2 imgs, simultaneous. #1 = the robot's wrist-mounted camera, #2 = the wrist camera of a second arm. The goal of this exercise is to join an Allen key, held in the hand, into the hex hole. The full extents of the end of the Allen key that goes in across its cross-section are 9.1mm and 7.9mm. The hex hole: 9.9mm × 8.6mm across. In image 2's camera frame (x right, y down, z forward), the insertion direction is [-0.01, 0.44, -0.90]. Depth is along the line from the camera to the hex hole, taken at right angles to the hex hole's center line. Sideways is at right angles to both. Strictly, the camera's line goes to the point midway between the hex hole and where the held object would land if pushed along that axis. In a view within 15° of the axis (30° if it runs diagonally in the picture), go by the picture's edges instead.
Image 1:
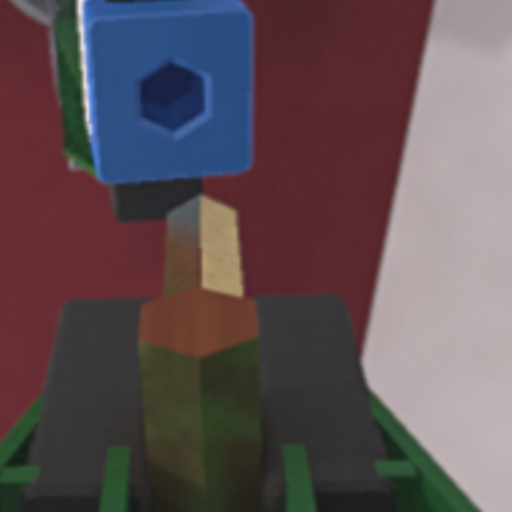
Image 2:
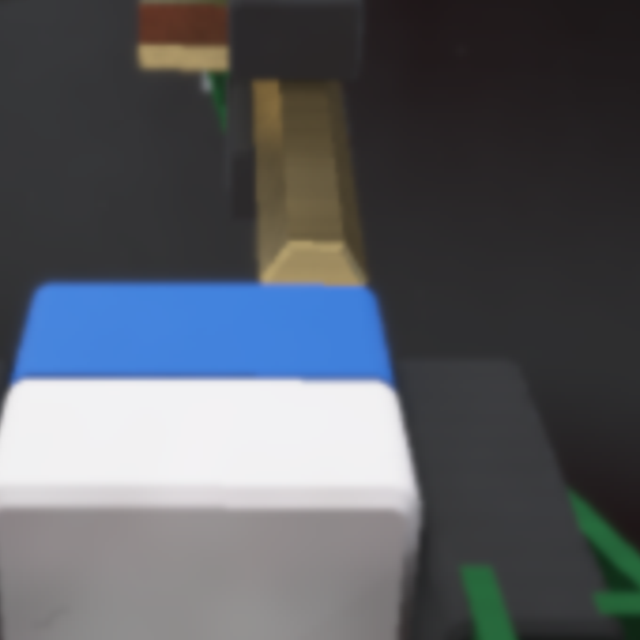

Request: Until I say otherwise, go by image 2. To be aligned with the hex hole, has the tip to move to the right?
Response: no

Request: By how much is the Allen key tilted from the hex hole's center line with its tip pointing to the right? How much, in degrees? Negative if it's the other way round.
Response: -1

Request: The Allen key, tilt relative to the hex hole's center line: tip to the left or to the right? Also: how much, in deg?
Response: left, 1°

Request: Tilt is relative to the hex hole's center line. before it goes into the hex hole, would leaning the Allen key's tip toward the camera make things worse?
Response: no

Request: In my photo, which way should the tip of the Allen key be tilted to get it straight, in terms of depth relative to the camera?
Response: Toward the camera
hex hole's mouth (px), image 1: (173,99)
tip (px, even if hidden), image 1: (201,227)
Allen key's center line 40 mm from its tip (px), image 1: (206,443)
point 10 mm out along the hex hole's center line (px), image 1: (184,125)
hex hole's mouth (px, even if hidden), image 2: (204,418)
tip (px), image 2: (313,284)
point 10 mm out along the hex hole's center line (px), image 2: (206,347)
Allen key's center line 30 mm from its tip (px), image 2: (298,109)
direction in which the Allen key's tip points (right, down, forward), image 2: [-0.01, 0.58, -0.82]
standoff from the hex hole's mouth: 21.0 mm
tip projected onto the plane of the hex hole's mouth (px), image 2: (331,420)
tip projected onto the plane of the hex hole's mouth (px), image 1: (176,161)
